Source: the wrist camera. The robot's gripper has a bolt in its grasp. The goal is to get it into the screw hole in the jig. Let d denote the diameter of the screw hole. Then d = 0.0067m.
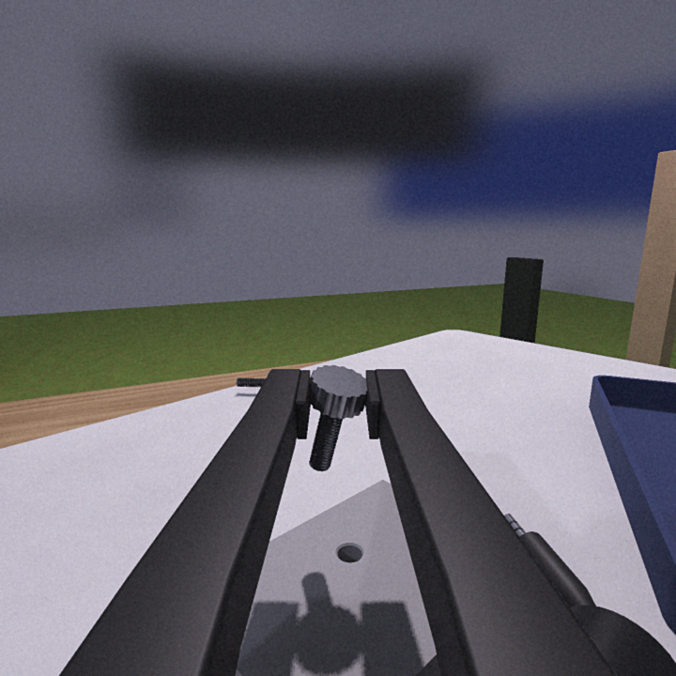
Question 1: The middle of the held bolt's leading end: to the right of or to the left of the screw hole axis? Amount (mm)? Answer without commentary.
8.0 mm left

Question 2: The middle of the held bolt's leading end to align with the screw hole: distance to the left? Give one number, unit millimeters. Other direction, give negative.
-8.0

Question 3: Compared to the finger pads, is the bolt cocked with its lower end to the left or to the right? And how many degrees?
12 degrees left

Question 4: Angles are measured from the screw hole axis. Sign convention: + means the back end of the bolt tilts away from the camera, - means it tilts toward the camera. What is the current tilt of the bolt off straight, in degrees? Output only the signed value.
-11

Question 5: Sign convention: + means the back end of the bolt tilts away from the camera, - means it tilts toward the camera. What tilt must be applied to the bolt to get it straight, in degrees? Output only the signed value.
+11

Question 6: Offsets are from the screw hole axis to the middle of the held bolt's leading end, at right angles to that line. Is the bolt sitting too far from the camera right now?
Yes

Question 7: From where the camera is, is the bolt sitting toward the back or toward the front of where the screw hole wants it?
back
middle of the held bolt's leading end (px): (319, 464)
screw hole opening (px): (349, 552)
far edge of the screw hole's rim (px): (349, 543)
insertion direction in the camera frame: [0.00, 0.97, 0.24]
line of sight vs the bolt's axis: 50 degrees
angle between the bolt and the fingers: 85 degrees
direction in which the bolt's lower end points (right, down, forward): [-0.21, 0.89, 0.41]
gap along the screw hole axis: 24.3 mm
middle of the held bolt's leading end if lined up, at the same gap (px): (350, 470)
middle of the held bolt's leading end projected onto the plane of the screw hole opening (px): (320, 544)
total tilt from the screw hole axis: 16 degrees
